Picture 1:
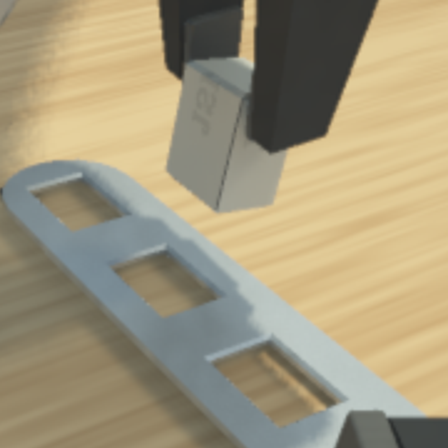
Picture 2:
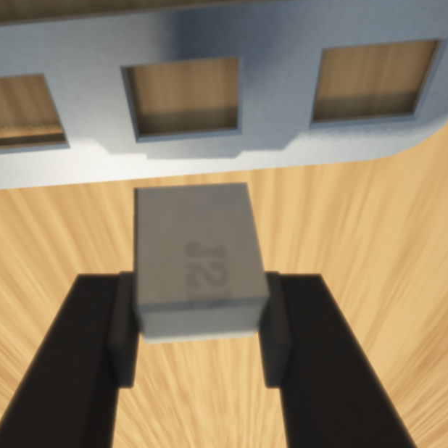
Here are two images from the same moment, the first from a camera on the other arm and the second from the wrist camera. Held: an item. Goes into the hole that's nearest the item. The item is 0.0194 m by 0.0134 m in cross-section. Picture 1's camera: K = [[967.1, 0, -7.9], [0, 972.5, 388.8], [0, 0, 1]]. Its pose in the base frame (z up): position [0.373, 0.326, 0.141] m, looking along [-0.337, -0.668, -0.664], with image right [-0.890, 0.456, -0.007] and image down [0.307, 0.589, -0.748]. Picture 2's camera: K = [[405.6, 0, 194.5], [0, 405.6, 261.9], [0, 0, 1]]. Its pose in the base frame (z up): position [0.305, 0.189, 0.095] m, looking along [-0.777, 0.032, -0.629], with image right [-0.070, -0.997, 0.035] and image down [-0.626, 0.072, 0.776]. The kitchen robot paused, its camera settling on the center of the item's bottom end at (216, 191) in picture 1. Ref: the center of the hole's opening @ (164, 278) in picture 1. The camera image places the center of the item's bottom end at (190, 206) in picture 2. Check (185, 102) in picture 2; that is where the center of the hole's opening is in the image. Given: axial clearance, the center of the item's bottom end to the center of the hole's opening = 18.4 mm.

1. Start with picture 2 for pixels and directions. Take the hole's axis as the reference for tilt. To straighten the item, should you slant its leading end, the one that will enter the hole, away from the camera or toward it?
away
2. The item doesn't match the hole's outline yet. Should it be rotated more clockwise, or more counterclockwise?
It should be rotated more counterclockwise.
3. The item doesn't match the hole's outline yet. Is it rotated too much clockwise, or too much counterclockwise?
It's rotated too much clockwise.
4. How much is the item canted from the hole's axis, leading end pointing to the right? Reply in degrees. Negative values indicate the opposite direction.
-2
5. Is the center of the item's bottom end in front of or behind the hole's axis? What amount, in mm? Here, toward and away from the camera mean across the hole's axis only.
10.1 mm behind
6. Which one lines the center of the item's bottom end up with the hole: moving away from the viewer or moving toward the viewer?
Toward
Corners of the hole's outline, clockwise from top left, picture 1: (109, 263), (165, 245), (222, 294), (163, 315)
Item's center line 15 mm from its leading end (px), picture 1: (233, 120)
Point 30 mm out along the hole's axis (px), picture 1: (182, 150)
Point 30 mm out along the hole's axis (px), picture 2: (189, 209)
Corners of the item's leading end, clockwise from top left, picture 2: (140, 187), (239, 182), (234, 223), (146, 227)
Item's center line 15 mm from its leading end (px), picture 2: (196, 275)
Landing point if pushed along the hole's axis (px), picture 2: (187, 147)
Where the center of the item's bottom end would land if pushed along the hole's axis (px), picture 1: (204, 267)
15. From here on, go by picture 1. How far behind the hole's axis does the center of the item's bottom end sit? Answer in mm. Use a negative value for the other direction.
+6.3
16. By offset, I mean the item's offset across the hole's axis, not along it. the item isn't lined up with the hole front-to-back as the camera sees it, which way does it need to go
forward, toward the camera
